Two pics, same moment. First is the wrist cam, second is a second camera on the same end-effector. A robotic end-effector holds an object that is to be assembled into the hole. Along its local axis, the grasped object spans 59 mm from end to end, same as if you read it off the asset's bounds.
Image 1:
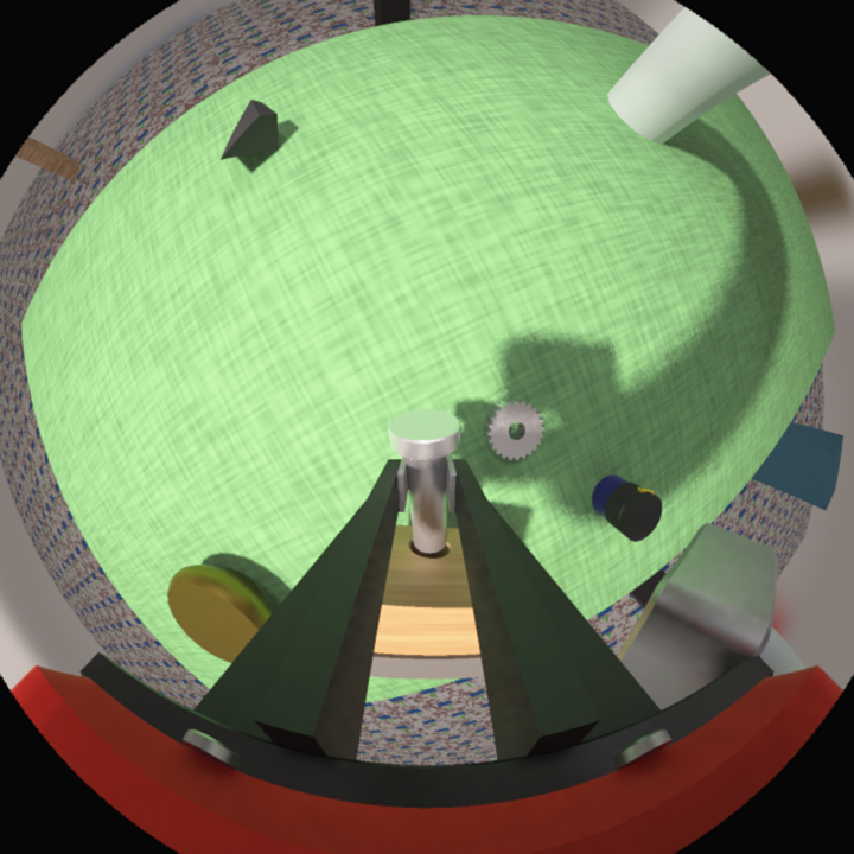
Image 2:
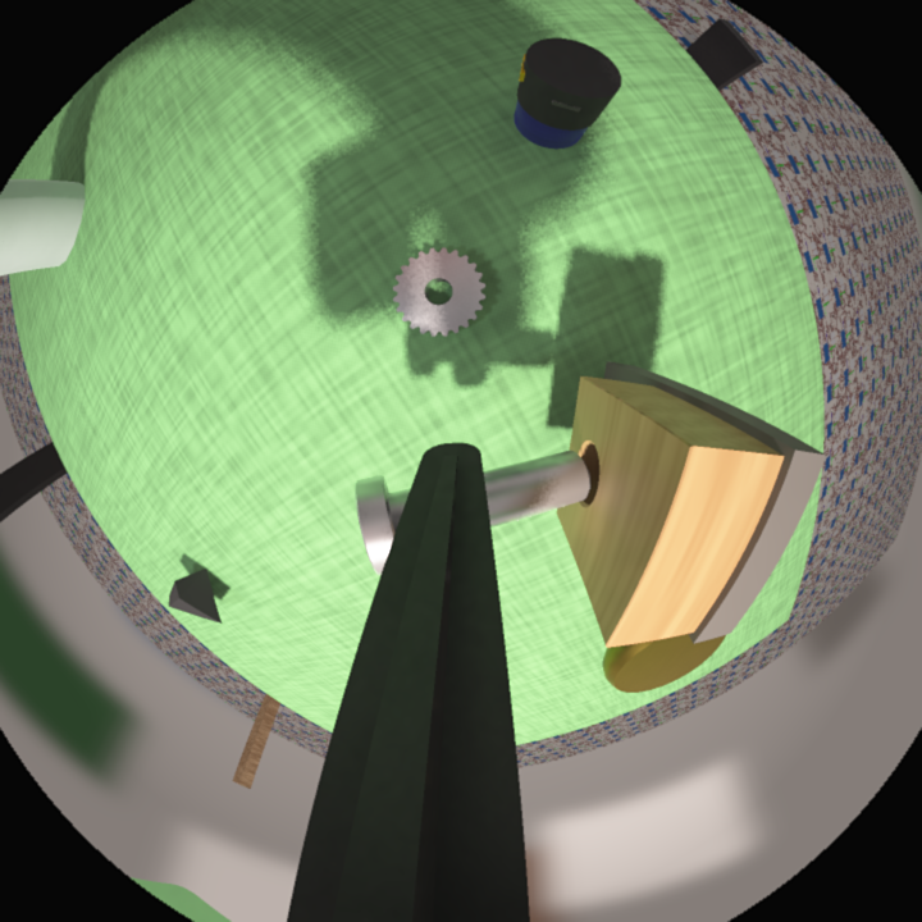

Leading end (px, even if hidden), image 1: (430, 542)
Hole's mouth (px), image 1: (429, 546)
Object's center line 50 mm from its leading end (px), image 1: (425, 446)
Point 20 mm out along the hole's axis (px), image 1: (435, 507)
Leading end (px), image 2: (578, 474)
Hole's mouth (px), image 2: (586, 473)
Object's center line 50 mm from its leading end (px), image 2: (402, 520)
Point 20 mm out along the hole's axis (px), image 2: (518, 470)
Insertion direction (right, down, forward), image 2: [1.00, 0.05, 0.00]
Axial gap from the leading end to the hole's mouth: 2.5 mm
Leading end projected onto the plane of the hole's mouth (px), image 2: (586, 474)
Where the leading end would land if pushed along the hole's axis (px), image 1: (429, 547)
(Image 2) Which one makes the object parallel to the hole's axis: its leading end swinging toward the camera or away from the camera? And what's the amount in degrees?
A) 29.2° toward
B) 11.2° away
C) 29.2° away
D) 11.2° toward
D
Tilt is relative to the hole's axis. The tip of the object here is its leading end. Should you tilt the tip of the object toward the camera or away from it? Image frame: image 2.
toward
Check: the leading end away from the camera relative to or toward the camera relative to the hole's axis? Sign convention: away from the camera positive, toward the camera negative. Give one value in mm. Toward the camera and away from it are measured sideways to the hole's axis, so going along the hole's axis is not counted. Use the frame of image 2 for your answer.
-0.4
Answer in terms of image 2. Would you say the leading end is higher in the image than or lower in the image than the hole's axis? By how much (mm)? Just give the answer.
Lower, 0.3 mm
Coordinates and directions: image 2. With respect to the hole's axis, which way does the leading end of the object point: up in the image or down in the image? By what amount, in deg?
Up, 15.7°
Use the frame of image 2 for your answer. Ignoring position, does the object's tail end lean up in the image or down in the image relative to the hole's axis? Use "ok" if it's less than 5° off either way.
Down
